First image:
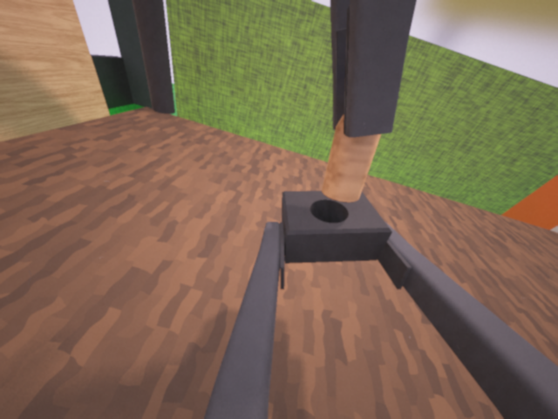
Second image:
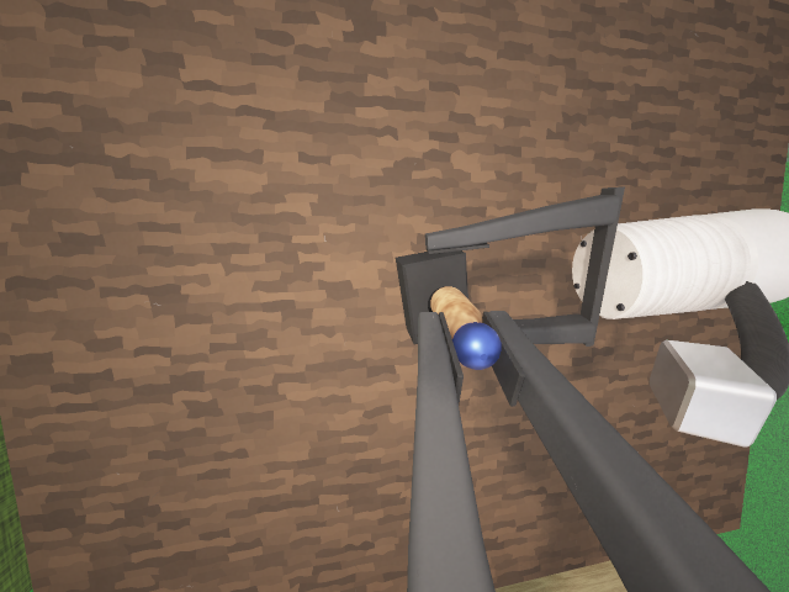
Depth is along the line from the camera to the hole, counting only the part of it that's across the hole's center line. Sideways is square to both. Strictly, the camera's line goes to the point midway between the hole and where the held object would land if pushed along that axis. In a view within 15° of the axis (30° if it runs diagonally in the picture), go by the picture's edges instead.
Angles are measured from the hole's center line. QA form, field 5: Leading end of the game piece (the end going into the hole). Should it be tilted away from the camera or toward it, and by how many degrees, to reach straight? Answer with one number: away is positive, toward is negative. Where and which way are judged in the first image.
10°

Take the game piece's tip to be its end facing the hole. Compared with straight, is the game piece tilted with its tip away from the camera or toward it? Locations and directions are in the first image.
It's tilted with its tip toward the camera.

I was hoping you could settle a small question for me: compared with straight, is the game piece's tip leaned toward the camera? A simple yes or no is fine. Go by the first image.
Yes

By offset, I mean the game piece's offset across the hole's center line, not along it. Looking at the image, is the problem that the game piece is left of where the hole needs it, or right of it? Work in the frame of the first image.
It's right of it.

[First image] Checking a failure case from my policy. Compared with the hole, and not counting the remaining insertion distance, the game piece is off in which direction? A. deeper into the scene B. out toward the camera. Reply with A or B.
A

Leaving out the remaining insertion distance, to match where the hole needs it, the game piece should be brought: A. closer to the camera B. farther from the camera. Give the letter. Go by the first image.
A
